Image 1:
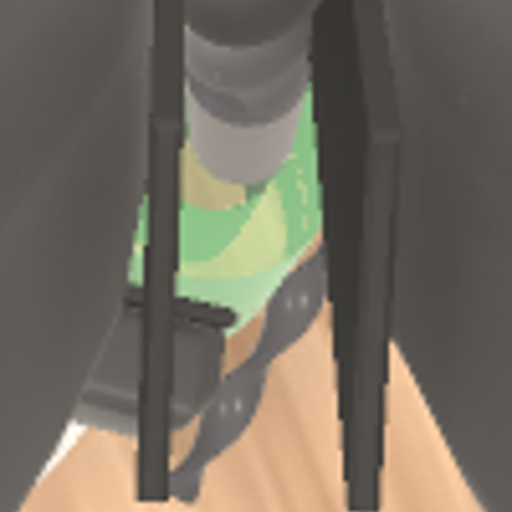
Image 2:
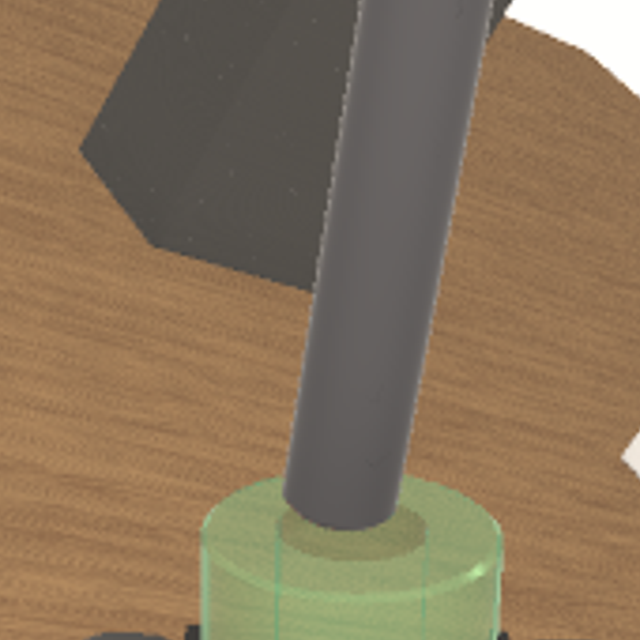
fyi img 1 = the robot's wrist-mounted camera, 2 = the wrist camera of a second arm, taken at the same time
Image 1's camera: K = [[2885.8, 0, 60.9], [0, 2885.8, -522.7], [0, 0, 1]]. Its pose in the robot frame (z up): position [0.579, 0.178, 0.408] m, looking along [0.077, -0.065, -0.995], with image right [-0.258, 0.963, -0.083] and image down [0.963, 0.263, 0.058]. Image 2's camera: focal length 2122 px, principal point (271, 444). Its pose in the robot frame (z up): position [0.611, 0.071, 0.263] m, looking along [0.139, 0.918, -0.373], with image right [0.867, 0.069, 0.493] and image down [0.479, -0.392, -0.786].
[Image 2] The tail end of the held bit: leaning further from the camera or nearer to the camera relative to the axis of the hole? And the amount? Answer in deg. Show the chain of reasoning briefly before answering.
If it were straight, the held bit would be seen about 65° from end-on
It's seen about 61° from end-on
Its tail end leans 65 - 61 = 4° nearer to the camera, so its leading end points further from the camera
Answer: Nearer, 4 degrees

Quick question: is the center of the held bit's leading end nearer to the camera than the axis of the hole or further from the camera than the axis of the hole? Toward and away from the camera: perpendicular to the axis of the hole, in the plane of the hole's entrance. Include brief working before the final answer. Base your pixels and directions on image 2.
Image 2: leading end at (337, 507), hole at (352, 527)
Image 1: leading end at (241, 132), hole at (214, 141)
Let g be the gap along the axis, d the offset away from image 2's camera, and s the offset to the right in image 2
s ≈ -0.9 mm
In image 2 it looks 1.2 mm out along the axis: 0.9 g + 0.43 d = 1.2
In image 1 it looks 1.4 mm across the axis (right is positive): 0.97 d + 0.22 s = 1.4
Solving: g = 0.5 mm, d = 1.6 mm
Answer: Further

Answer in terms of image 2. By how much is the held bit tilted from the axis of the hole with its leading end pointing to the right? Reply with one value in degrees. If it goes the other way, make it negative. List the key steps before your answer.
Leading end at (337, 507)
20 mm back along its center line: (390, 204)
If it were straight, that would be at (346, 192)
The difference has a component of 44.8 px to the right
At about 17.48 px/mm, that's 44.8 / 17.48 = 2.6 mm
Its tail end leans asin(2.6 / 20) = 7° that way, so its leading end points to the left
Answer: -7

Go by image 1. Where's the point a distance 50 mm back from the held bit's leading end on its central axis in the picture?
(249, 33)

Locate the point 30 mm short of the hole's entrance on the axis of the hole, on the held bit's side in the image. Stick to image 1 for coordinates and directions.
(265, 35)

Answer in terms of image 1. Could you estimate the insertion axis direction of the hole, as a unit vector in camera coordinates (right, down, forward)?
[-0.05, 0.42, 0.91]

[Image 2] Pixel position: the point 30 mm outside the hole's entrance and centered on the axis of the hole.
(366, 36)

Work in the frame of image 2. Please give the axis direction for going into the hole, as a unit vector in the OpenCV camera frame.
[-0.01, 0.92, 0.39]

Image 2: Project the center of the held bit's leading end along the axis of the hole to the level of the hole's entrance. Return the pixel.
(337, 516)

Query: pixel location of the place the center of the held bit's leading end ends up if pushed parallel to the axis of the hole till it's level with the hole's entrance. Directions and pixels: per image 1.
(240, 134)
